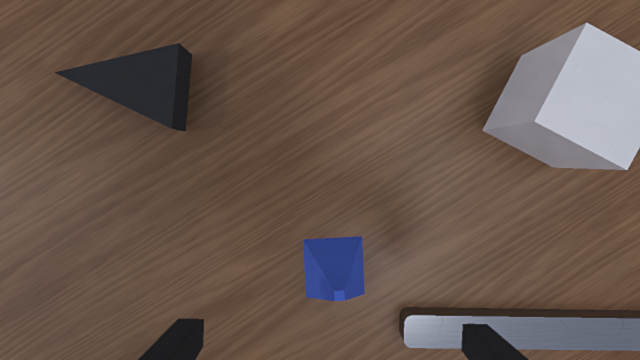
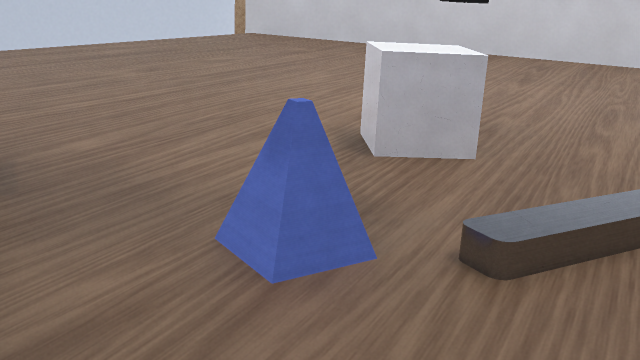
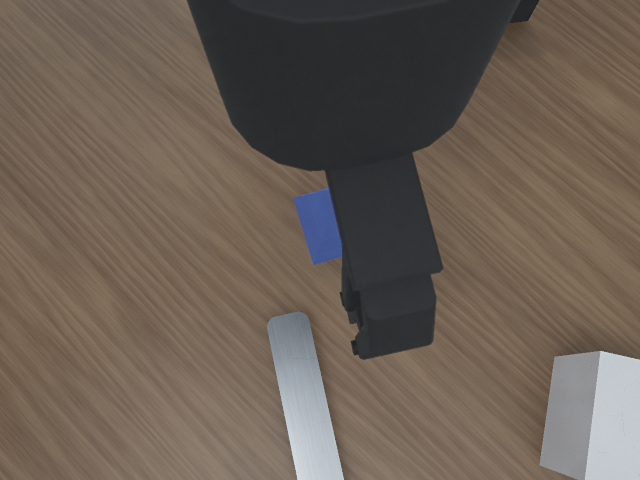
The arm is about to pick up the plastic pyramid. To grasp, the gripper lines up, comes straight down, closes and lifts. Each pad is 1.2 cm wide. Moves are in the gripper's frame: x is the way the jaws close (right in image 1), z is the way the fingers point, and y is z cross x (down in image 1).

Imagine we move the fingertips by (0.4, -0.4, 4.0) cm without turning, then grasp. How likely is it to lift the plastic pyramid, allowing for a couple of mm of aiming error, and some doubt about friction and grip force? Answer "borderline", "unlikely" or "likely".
likely

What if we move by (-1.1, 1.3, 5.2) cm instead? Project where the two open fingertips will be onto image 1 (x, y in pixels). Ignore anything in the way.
(212, 309) and (402, 312)

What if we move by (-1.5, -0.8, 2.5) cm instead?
(190, 289) and (411, 293)

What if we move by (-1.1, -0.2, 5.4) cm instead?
(215, 281) and (403, 285)

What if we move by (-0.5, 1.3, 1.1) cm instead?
(200, 349) and (439, 353)

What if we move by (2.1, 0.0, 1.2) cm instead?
(259, 320) and (496, 324)

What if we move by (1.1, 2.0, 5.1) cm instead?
(252, 322) and (441, 325)

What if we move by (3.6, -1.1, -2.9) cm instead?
(287, 344) and (607, 349)
